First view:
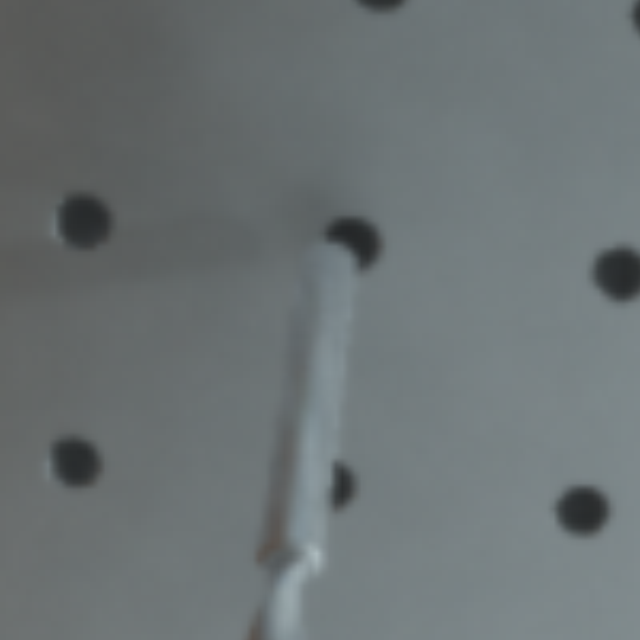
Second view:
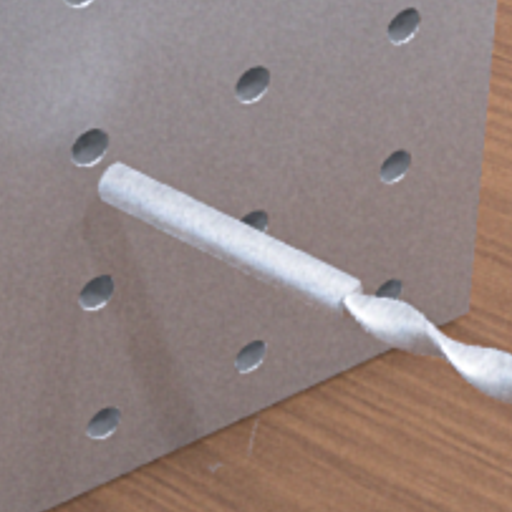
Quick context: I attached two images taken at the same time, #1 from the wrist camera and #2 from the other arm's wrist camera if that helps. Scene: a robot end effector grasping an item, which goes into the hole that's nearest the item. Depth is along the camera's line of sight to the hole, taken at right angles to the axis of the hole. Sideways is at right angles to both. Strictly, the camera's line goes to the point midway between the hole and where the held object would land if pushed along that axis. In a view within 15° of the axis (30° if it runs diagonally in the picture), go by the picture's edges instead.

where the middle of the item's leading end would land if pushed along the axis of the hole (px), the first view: (331, 242)
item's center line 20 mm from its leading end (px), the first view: (305, 437)
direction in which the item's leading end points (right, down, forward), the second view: [-0.76, -0.30, 0.57]
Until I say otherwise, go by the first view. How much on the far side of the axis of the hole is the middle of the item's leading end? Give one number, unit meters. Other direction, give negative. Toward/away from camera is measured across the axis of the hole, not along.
0.000
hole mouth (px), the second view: (90, 147)
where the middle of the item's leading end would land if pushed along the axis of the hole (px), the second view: (90, 159)
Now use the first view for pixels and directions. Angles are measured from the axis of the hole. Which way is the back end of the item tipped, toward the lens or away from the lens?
Away from the lens
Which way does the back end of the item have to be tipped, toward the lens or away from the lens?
Toward the lens
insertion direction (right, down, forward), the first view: [0.00, -0.57, 0.82]
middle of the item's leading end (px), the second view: (108, 180)
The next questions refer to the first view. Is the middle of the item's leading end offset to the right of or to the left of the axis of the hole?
left
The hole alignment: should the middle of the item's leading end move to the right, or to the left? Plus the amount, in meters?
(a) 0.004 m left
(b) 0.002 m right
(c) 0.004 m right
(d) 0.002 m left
b
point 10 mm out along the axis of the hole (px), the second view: (134, 195)
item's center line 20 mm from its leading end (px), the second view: (253, 252)
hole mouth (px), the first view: (351, 245)
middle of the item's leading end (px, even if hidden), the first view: (328, 259)
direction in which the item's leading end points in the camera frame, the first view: [0.05, -0.83, 0.56]
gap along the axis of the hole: 0.004 m
